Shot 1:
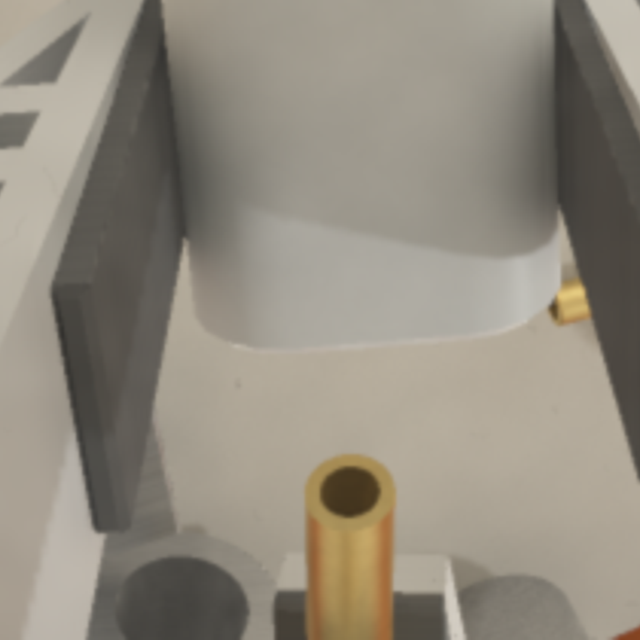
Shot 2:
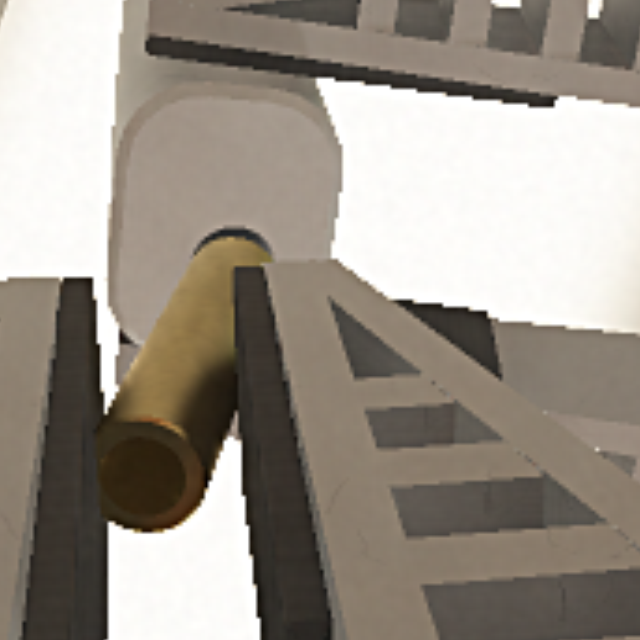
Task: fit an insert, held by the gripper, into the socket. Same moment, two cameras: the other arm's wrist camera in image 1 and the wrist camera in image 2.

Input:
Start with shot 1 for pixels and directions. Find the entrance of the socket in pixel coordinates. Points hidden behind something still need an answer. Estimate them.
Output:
(420, 283)
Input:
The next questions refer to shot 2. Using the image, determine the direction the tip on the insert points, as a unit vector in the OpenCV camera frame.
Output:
[0.10, -0.29, 0.95]
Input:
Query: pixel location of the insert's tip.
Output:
(233, 282)
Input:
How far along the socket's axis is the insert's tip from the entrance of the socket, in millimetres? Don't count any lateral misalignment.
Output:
17.6 mm
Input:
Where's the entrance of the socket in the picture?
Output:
(233, 265)
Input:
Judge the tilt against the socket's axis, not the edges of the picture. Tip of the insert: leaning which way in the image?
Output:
Right
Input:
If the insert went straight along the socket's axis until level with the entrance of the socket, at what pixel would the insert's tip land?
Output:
(220, 197)
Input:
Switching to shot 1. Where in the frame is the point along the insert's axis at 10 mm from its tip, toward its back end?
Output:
(349, 582)
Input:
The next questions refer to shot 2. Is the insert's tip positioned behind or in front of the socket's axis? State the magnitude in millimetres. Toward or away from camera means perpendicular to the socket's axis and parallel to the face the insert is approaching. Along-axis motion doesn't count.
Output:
6.3 mm in front
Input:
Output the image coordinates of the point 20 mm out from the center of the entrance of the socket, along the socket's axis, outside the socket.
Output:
(249, 374)
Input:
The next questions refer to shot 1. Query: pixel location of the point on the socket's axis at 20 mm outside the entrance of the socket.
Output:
(434, 528)
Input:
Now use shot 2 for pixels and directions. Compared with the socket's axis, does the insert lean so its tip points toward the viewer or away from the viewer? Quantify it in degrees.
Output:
7° away
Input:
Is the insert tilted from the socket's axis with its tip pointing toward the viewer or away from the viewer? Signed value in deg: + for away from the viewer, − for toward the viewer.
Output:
7
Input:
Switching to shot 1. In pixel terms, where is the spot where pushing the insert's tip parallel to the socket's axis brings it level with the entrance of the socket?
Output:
(334, 277)
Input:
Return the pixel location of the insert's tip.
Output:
(349, 491)
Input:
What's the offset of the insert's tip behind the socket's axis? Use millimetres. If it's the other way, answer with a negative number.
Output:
1.8
